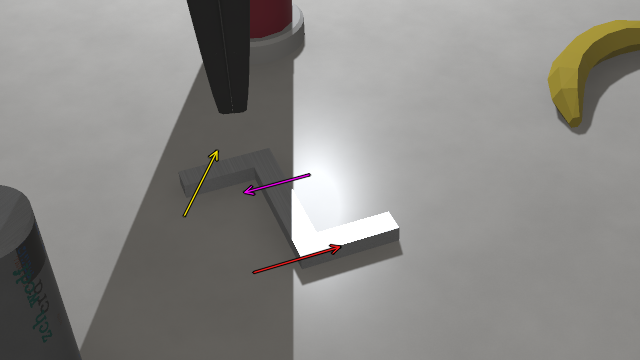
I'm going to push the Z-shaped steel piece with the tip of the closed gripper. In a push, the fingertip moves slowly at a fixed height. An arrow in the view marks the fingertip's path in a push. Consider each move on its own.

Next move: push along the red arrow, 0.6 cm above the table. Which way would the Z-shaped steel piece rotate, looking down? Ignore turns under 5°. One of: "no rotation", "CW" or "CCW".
CCW

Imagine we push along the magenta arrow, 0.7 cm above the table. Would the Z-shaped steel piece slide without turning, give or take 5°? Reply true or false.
false
